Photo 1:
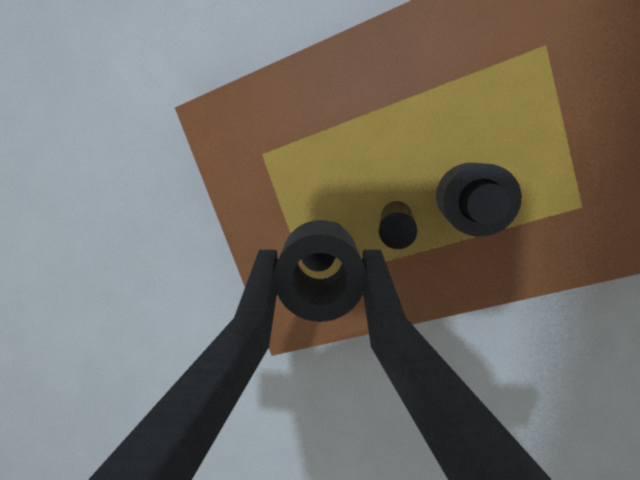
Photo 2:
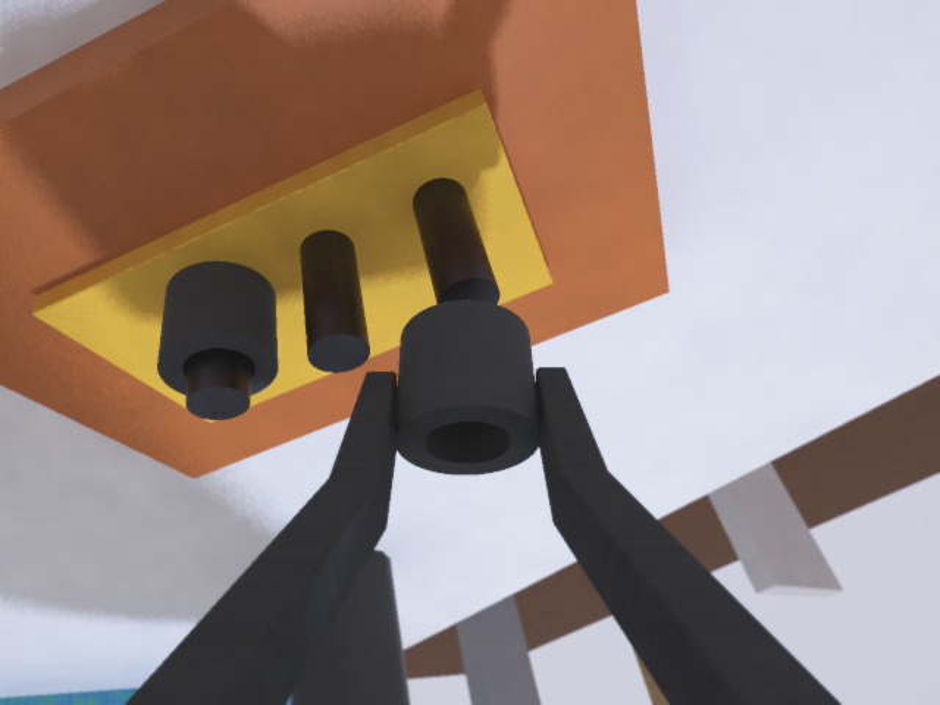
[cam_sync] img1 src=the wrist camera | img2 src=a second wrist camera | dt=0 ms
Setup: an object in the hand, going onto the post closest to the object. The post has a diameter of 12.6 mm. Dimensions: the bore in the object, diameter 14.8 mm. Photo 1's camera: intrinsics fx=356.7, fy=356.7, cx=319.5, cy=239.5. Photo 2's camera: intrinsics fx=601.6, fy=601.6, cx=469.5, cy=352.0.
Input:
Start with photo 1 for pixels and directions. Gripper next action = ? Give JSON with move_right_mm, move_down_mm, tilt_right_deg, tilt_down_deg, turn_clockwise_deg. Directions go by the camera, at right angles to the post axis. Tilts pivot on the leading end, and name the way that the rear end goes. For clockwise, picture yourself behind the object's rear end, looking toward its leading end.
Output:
{"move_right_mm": -2.6, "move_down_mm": 1.7, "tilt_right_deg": -11, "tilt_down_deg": 0, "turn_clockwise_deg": 0}

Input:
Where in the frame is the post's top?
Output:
[317, 254]

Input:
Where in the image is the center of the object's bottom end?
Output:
[319, 257]

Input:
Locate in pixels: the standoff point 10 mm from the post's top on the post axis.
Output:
[311, 262]

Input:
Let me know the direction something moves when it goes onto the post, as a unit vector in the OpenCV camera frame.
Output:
[0.19, -0.22, 0.96]

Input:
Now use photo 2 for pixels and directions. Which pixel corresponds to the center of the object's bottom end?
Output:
[465, 342]

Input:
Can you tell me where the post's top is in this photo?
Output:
[469, 300]

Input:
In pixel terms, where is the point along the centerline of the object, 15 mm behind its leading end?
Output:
[467, 409]

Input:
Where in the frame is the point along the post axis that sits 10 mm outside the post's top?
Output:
[480, 340]

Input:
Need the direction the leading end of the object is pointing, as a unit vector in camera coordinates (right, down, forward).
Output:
[-0.02, -0.80, 0.60]

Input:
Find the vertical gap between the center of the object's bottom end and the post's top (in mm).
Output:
8.5

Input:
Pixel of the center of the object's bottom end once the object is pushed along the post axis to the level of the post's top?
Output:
[456, 308]

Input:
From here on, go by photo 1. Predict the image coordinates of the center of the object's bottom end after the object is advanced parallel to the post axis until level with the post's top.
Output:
[324, 250]

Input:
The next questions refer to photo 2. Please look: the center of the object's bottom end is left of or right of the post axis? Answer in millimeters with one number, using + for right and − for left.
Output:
-2.8

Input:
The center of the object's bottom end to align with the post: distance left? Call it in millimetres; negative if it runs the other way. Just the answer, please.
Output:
-2.8
